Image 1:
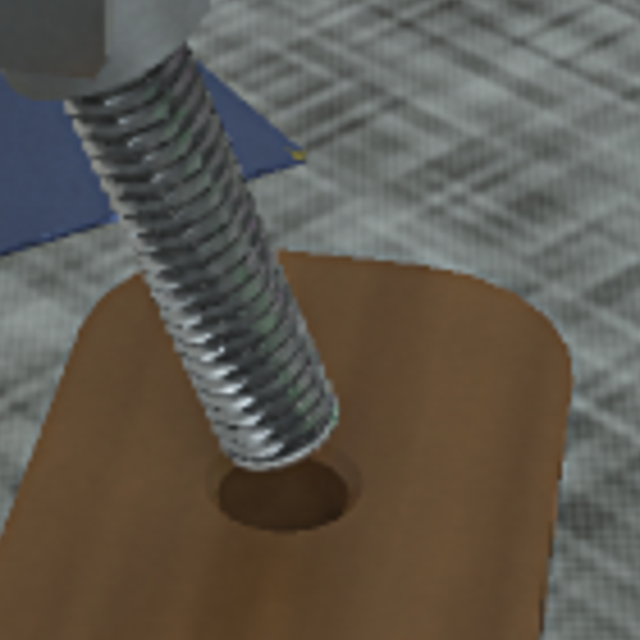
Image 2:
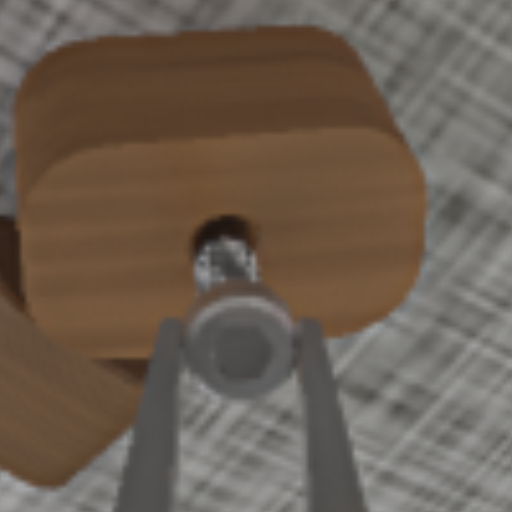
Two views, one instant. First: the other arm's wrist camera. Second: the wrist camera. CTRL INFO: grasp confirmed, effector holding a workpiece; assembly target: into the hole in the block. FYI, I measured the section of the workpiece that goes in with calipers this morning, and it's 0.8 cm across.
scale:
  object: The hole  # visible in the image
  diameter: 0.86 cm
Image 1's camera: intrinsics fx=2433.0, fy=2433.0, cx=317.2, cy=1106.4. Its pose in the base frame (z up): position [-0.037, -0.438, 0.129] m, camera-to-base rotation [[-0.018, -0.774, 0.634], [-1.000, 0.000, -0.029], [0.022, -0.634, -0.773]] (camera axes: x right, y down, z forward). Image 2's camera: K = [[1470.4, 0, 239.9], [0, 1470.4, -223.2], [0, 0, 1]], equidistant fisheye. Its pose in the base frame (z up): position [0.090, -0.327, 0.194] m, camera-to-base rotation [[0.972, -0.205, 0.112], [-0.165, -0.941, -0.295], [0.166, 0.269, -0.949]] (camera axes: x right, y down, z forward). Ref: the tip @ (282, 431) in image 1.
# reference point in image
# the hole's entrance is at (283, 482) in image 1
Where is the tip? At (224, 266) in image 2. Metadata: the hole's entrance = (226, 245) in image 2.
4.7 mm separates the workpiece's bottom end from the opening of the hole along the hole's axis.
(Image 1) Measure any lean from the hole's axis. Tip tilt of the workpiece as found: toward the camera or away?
As found, the tip is tilted 3° away from the camera.
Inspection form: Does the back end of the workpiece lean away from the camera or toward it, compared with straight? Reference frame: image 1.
The back end leans 3° toward the camera.
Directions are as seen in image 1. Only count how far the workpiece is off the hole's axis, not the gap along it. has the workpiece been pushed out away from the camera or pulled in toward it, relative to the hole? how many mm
pulled in toward the camera, 1 mm
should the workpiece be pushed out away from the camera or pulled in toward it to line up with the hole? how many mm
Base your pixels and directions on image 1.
pushed out away from the camera, 1 mm
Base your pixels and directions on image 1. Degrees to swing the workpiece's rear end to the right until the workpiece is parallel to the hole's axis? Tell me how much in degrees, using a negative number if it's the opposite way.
20
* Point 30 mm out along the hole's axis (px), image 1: (289, 36)
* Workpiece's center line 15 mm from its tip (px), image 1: (196, 234)
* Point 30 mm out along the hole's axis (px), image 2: (268, 386)
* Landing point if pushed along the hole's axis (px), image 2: (219, 247)
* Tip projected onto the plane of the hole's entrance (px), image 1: (281, 491)
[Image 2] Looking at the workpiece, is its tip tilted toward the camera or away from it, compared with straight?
away
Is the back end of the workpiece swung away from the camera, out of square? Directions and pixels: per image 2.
No
